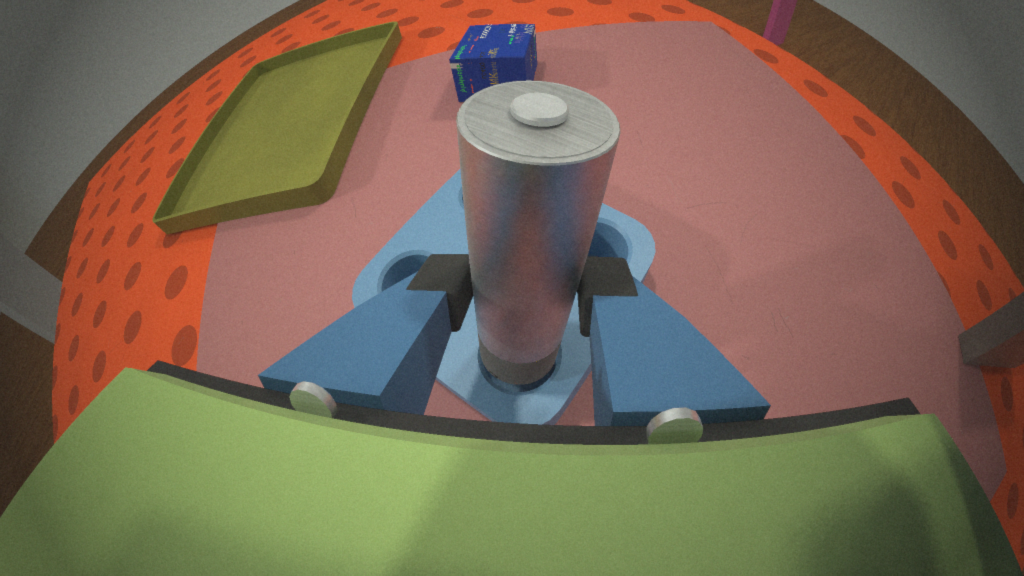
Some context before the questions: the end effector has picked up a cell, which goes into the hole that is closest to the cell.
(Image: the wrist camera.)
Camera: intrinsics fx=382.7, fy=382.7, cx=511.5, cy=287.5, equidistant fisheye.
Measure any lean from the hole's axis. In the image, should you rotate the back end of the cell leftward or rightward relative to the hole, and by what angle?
Leftward, 7.4°
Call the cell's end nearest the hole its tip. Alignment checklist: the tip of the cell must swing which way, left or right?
right
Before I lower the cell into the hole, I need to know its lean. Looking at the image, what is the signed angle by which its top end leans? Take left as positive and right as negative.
-7.4°
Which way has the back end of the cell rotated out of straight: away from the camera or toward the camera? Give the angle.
Away from the camera, 4.5°
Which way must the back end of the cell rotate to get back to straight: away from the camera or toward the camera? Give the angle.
Toward the camera, 4.5°
